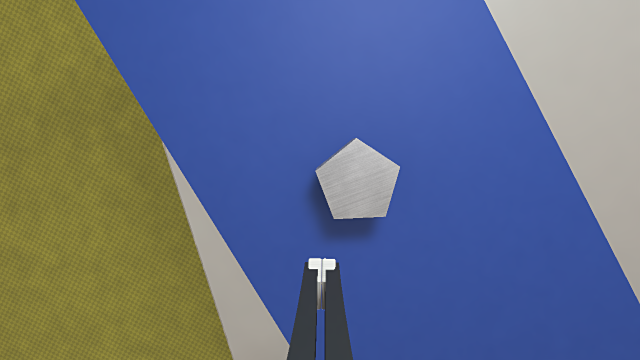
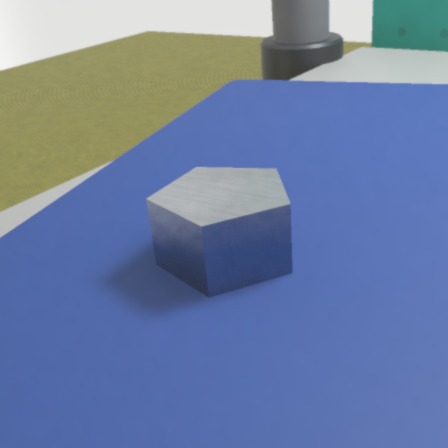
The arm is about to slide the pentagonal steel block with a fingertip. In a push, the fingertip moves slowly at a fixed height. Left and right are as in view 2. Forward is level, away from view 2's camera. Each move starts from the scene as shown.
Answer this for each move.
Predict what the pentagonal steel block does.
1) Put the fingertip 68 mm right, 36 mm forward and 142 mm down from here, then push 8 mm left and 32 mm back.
It slides, and turns clockwise by about 30° (seen from above).
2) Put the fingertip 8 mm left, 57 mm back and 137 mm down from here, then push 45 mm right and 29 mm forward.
It slides, and turns counterclockwise by about 15° (seen from above).
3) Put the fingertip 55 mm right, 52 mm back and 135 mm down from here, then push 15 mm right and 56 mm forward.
It slides, and turns counterclockwise by about 40° (seen from above).
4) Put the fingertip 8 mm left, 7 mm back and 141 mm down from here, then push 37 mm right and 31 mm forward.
It slides, and turns clockwise by about 15° (seen from above).
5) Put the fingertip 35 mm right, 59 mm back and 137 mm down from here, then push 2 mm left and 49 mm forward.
It slides, and turns clockwise by about 15° (seen from above).
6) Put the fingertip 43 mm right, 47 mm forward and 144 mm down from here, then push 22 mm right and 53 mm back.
It slides, and turns clockwise by about 35° (seen from above).
